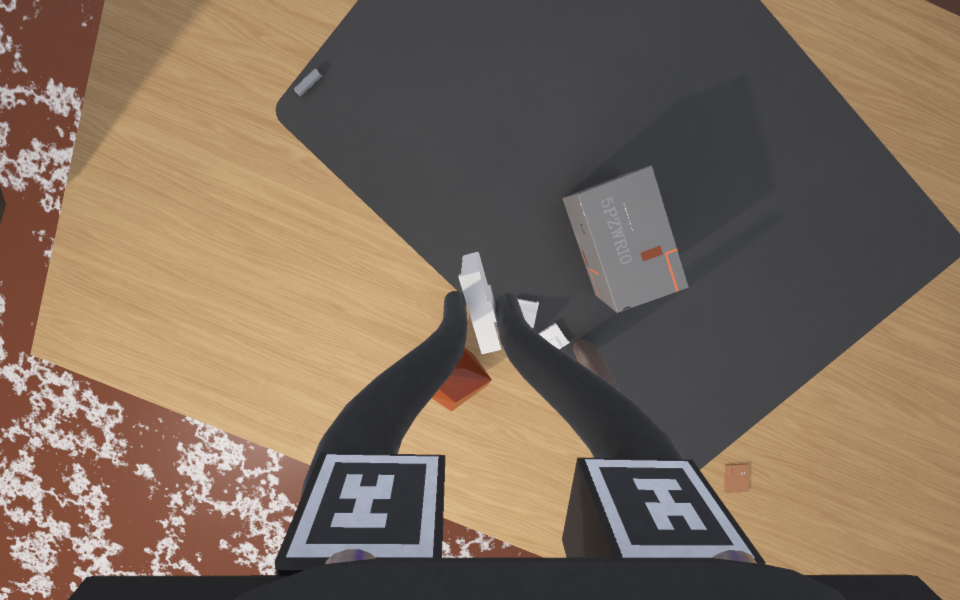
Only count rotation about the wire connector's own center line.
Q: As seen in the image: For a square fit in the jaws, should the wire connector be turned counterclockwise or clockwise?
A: Clockwise
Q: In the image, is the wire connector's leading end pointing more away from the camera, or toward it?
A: Away
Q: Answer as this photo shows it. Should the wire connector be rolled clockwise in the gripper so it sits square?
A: Yes
